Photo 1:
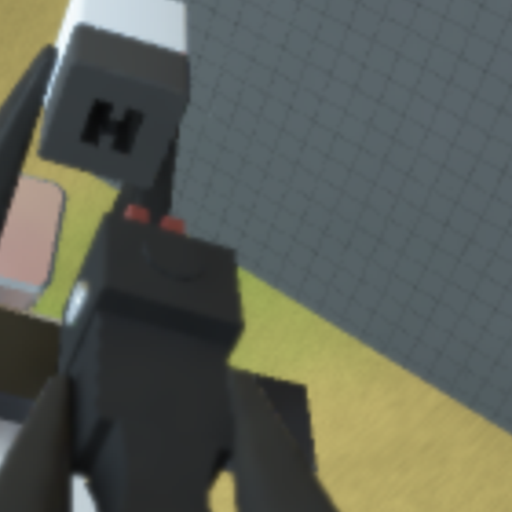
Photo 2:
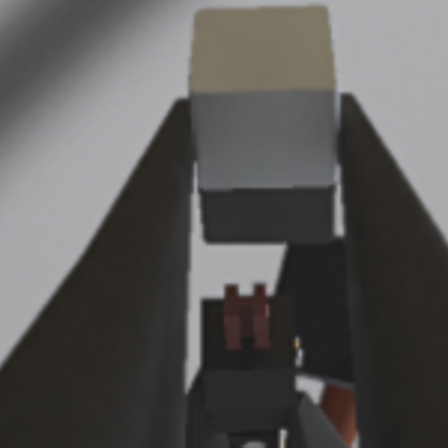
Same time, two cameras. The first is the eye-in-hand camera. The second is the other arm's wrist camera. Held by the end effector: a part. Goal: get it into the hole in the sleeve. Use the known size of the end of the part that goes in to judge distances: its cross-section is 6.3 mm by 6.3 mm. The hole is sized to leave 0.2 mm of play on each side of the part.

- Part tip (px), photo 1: (146, 233)
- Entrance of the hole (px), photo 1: (112, 127)
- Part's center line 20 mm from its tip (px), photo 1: (149, 353)
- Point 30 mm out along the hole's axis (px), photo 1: (102, 284)
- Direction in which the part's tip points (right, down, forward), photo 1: [0.00, -0.51, 0.86]
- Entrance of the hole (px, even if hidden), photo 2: (268, 200)
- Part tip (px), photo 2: (245, 299)
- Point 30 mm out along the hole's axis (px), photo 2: (273, 342)
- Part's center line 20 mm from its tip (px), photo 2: (250, 369)
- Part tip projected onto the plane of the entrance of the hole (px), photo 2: (238, 182)
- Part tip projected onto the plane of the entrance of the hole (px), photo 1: (148, 115)

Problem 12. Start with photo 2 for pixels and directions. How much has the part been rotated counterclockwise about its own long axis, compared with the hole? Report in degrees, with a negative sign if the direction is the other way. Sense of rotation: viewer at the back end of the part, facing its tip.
-2

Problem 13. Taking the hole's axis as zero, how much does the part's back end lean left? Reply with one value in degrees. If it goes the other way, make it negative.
0

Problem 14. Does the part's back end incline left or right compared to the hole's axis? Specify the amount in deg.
0°

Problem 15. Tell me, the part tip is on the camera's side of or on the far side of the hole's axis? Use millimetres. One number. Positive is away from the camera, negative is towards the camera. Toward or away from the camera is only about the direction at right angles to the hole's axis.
3.4

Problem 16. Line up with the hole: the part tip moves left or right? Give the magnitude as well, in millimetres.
3.6 mm right

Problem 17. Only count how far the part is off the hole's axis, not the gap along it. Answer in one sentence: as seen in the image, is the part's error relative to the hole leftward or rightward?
Its error is leftward.

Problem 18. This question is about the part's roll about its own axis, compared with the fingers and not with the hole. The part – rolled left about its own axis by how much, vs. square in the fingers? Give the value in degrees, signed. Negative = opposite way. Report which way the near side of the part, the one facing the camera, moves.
-23

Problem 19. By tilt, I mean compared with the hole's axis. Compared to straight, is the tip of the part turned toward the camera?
Yes

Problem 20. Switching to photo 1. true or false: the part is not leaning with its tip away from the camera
false
